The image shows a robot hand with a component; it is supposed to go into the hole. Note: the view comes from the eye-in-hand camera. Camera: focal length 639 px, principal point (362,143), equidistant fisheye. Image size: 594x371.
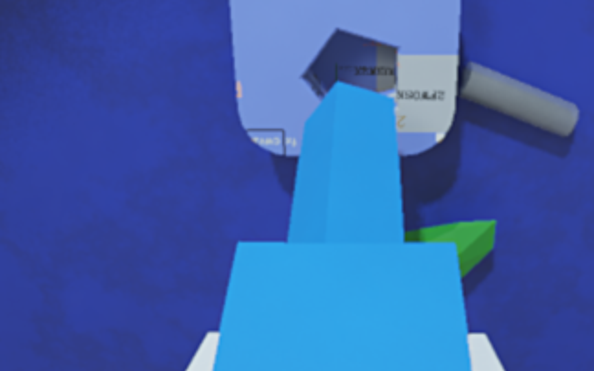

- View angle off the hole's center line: 20.9 degrees

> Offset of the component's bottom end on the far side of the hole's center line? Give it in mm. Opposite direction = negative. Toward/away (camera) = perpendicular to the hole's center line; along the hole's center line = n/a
7
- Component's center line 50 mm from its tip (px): (350,218)

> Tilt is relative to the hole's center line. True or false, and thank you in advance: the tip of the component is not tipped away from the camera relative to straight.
True
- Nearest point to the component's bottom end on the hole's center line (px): (353,102)
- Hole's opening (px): (354,78)
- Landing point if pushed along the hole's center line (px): (354,95)
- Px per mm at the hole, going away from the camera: 2.5
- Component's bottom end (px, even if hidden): (353,120)
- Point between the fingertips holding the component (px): (346,352)
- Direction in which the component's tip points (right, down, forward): [0.01, -0.58, 0.82]
